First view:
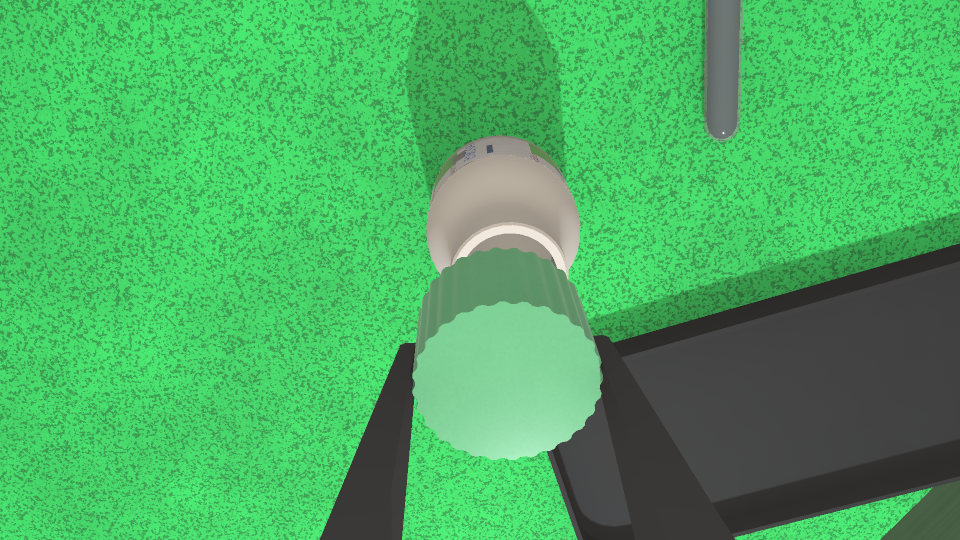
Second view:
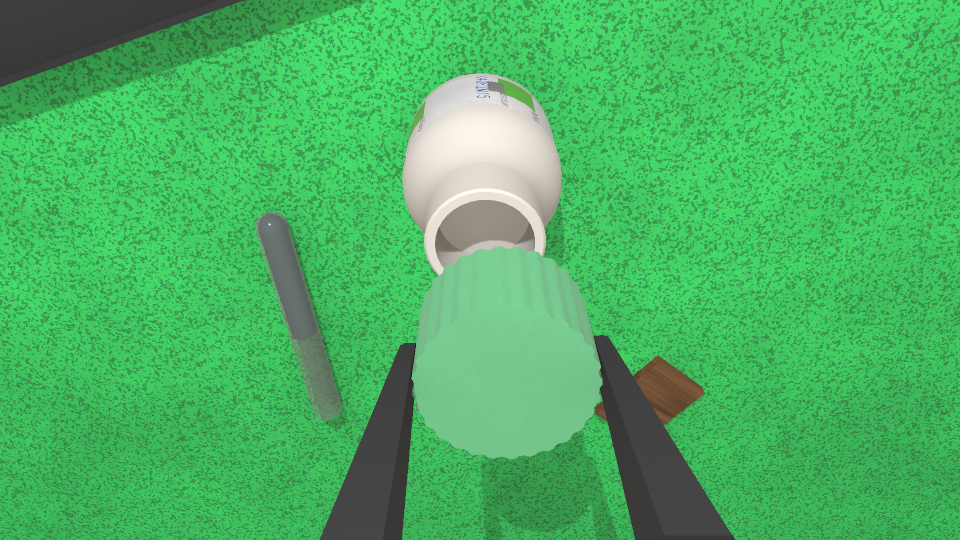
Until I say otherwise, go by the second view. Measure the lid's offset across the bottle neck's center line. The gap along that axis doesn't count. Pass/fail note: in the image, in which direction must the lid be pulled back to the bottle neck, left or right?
Left

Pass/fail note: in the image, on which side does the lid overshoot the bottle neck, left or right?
Right

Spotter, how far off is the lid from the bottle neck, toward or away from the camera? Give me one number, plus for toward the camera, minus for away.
-3 mm

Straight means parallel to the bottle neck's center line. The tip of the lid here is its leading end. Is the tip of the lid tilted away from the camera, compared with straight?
Yes

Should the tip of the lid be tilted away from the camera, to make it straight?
No
